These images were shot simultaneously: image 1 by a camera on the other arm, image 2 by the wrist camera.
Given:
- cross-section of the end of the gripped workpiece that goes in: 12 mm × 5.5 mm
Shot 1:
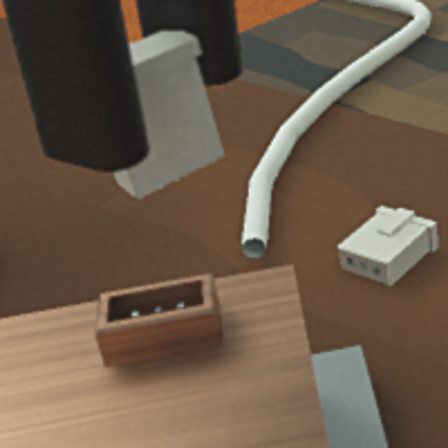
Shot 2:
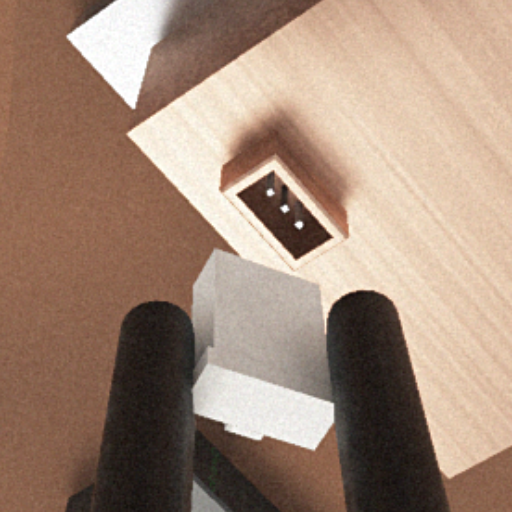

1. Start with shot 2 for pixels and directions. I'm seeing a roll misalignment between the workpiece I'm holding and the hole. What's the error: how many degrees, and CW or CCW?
27° CCW
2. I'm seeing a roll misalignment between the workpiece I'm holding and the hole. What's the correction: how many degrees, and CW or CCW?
27° CW
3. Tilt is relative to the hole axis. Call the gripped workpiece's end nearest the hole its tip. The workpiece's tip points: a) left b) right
a
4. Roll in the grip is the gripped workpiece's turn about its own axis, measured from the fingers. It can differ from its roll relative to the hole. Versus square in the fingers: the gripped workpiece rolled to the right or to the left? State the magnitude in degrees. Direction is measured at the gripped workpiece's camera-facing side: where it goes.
Right, 28°
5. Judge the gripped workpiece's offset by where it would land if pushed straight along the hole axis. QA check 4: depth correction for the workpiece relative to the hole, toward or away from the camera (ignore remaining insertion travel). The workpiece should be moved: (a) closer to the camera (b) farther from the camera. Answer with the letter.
b
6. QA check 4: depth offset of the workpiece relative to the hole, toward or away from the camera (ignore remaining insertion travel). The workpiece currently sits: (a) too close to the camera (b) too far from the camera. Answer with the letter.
a
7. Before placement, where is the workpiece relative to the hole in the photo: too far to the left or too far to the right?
It's too far to the left.
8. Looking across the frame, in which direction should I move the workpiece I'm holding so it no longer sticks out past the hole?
To the right.
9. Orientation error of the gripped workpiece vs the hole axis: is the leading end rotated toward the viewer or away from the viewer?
Toward
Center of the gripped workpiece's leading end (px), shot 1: (172, 171)
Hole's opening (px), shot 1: (155, 300)
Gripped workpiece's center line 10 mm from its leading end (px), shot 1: (147, 98)
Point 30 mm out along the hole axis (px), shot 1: (101, 93)
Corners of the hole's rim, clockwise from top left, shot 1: (108, 296), (202, 279), (203, 305), (106, 323)
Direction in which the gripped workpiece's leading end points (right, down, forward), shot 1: [0.17, 0.84, 0.52]
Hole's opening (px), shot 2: (284, 216)
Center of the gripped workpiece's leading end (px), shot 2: (256, 283)
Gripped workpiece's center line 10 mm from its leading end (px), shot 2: (260, 358)
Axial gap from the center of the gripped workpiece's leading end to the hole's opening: 0.019 m
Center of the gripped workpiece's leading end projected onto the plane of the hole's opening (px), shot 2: (260, 180)
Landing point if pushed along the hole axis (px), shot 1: (201, 295)
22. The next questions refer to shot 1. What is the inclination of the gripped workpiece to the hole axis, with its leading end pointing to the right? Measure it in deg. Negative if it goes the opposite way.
+5
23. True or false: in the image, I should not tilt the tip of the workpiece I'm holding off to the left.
False
